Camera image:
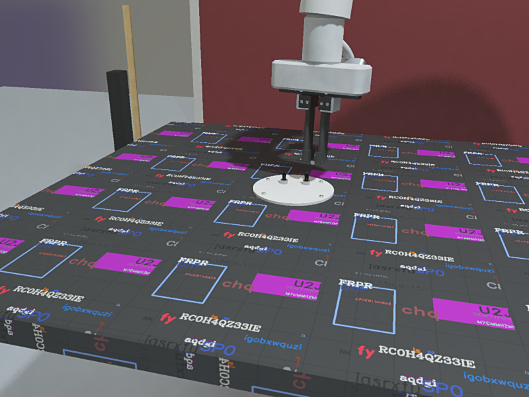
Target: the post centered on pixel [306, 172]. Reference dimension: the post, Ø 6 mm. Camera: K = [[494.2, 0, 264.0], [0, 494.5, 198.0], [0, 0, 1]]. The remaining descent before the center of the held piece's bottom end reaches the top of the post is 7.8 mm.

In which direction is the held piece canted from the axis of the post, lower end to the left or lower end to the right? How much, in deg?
Hard to tell from this view: probably between 9.0 degrees left and 23.0 degrees right. A closer look or another angle would help.
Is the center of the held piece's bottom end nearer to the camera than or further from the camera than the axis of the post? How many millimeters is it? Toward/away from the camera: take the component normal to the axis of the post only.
Can't tell exactly from this view: somewhere between 4.0 mm further and 22.0 mm further. I'd look again from closer, or from another side.
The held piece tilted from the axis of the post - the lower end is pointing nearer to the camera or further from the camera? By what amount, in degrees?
Can't tell exactly from this view: somewhere between 17.0 degrees nearer and 15.0 degrees further. I'd look again from closer, or from another side.
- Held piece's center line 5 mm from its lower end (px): (314, 160)
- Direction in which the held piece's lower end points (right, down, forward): [0.06, 0.94, 0.33]
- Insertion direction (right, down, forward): [-0.01, 0.93, 0.37]
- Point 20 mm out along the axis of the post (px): (307, 158)
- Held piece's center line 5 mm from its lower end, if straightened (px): (314, 160)
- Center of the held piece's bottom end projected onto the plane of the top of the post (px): (314, 168)
